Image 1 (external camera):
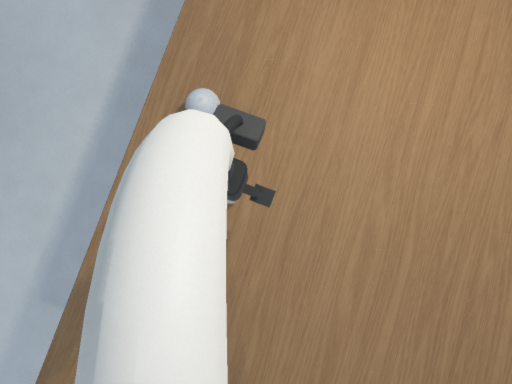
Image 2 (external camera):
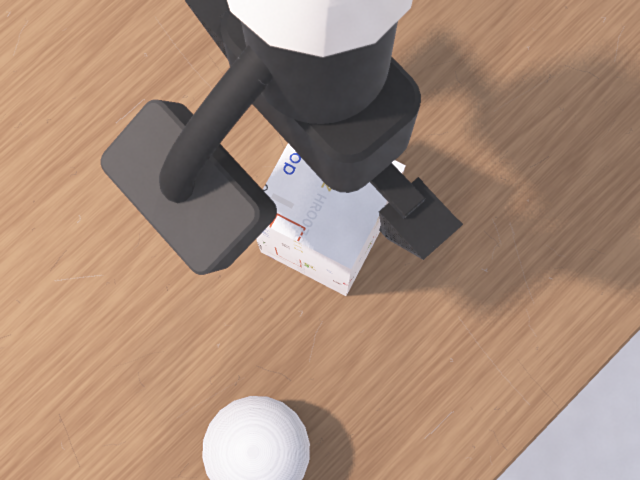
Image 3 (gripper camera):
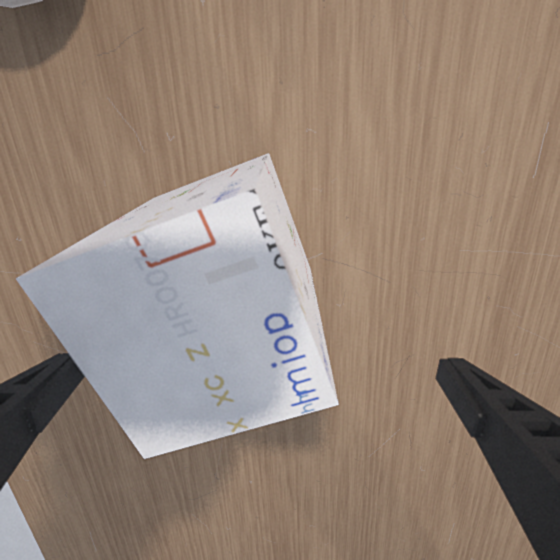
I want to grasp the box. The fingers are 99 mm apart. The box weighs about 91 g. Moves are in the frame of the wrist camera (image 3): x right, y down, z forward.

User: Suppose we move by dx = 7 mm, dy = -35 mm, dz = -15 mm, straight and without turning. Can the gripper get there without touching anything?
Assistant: No.

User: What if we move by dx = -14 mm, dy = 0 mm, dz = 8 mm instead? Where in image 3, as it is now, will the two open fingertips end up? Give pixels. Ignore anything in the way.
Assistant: [54, 357] and [379, 361]

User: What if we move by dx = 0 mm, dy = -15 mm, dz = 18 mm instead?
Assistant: [115, 304] and [412, 308]

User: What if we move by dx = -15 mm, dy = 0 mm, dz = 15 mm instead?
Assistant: [63, 352] and [369, 356]

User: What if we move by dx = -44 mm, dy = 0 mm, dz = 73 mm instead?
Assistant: [76, 328] and [281, 331]

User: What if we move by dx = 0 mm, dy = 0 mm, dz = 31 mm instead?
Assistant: [131, 344] and [400, 347]

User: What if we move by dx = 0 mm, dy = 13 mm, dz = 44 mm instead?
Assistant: [143, 370] and [389, 373]

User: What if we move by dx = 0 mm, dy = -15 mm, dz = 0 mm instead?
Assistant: [85, 311] and [436, 315]
